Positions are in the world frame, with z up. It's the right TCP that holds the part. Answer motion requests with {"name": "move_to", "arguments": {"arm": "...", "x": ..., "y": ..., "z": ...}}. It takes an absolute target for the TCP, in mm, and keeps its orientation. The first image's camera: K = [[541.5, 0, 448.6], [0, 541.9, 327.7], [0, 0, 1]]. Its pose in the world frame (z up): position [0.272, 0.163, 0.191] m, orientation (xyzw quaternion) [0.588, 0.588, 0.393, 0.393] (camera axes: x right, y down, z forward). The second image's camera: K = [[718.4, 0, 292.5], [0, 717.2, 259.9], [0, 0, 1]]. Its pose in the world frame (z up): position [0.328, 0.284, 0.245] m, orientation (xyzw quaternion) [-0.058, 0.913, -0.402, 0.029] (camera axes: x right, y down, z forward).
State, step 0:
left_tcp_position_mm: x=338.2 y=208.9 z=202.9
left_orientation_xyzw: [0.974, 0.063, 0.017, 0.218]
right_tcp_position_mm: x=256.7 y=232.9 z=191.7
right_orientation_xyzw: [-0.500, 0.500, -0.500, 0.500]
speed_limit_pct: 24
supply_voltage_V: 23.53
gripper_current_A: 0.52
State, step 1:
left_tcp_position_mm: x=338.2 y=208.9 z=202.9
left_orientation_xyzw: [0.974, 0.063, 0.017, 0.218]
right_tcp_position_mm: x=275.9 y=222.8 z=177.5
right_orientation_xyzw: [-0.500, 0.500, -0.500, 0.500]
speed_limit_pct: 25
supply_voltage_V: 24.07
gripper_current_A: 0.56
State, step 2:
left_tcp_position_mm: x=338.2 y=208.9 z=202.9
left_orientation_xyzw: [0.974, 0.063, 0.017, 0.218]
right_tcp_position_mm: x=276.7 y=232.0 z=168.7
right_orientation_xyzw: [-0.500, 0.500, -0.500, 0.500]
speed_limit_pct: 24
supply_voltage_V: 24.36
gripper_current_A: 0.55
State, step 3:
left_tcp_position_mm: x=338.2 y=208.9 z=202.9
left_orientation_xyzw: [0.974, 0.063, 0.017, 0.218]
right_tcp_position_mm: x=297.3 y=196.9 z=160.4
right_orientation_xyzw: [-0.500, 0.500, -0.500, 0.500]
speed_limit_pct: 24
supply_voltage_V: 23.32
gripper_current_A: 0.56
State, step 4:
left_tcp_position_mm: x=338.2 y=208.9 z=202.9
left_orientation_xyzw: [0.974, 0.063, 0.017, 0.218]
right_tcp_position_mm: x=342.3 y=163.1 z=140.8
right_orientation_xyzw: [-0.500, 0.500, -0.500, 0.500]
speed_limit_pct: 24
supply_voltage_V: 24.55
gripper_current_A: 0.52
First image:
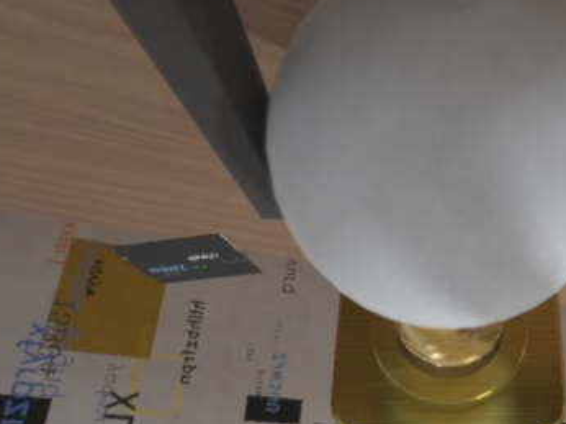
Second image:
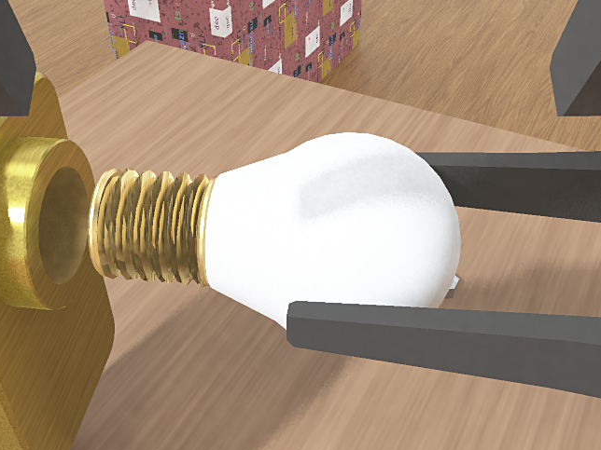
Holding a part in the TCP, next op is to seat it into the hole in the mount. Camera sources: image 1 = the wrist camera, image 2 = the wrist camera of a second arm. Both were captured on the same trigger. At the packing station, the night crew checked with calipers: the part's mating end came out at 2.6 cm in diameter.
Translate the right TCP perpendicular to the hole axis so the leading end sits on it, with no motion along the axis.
{"name": "move_to", "arguments": {"arm": "right", "x": 342.3, "y": 163.2, "z": 138.9}}

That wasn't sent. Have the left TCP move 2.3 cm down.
{"name": "move_to", "arguments": {"arm": "left", "x": 338.2, "y": 208.9, "z": 179.9}}
